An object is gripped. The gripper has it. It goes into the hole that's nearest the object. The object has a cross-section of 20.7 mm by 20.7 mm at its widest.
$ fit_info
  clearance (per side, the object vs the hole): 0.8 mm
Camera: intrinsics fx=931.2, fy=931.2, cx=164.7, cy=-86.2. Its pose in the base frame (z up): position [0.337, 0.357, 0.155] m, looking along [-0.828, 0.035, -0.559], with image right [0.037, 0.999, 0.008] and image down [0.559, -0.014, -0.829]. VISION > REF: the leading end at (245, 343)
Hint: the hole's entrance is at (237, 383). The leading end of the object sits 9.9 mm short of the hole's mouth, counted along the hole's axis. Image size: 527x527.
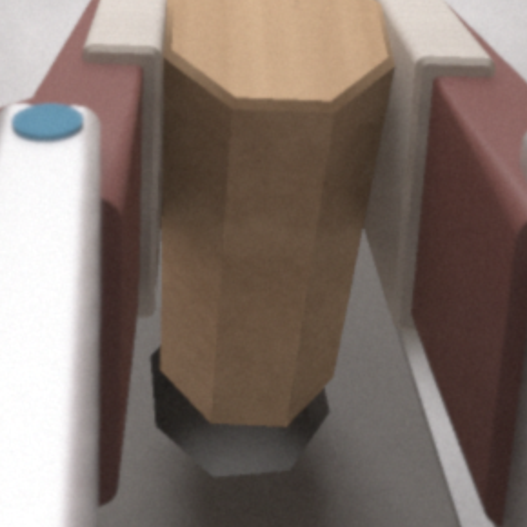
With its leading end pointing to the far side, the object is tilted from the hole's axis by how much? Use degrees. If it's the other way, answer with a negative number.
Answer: 0
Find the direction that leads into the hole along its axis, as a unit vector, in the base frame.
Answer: [0.00, 0.00, -1.00]
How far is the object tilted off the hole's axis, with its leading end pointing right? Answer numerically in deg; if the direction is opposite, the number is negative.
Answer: 0
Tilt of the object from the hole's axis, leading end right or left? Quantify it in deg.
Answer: 0°
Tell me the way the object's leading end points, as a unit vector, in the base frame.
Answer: [0.00, 0.00, -1.00]
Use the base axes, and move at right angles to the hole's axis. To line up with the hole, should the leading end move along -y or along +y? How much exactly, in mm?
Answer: 0.4 mm -y
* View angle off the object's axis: 32°
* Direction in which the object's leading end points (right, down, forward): [-0.01, 0.83, 0.56]
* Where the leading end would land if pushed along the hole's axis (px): (241, 386)
